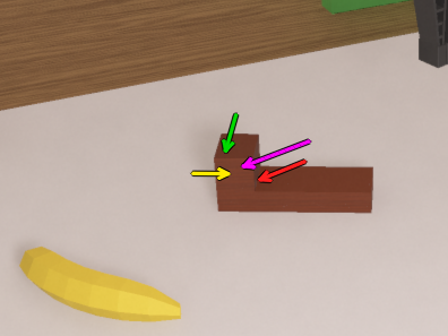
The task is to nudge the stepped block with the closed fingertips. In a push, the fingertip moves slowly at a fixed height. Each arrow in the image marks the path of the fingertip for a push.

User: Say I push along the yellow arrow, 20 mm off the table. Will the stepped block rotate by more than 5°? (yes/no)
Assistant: no
